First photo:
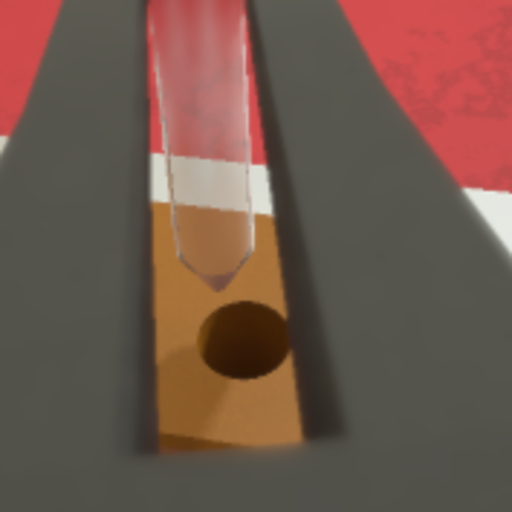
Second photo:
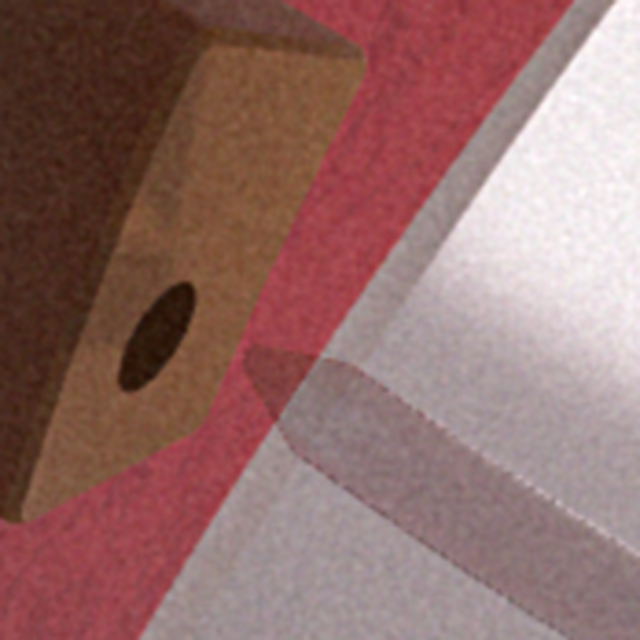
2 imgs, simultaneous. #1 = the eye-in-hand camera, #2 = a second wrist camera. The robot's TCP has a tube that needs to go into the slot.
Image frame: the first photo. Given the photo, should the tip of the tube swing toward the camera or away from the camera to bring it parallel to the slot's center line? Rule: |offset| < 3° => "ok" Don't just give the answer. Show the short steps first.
If it were straight, the tube would be seen about 40° from end-on
It's seen about 34° from end-on
Its tail end leans 40 - 34 = 6° toward the camera, so its tip points away from the camera
So: Toward

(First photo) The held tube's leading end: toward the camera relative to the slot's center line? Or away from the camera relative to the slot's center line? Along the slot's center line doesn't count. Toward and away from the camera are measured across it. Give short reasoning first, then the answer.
The first photo: tip at (218, 283), slot at (244, 339)
The second photo: tip at (250, 355), slot at (158, 337)
Let g be the gap along the axis, d the offset away from the first photo's camera, and s the offset to the right in the first photo
s ≈ -3.3 mm
In the first photo it looks 7.8 mm out along the axis: 0.61 g + 0.79 d + 0.01 s = 7.8
In the second photo it looks 9.1 mm out along the axis: 0.93 g + 0.28 d + 0.24 s = 9.1
Solving: g = 10.0 mm, d = 2.2 mm
So: Away

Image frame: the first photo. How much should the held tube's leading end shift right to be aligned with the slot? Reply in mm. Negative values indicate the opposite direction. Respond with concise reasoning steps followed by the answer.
Tip at (218, 283), slot at (244, 339)
Gap along the axis ≈ 10.0 mm
Pushed straight in, it lands at (221, 328)
Its miss has a component of 22.4 px left
Scale that way ≈ 6.82 px/mm
Offset = 22.4 / 6.82 = 3.3 mm
So: 3.3
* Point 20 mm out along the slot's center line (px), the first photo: (239, 245)
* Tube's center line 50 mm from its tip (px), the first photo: (198, 38)
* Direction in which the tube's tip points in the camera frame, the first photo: [0.04, 0.77, 0.64]
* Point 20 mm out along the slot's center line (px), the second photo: (310, 438)
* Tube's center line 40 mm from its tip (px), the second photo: (570, 575)
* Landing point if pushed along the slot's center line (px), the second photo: (176, 305)
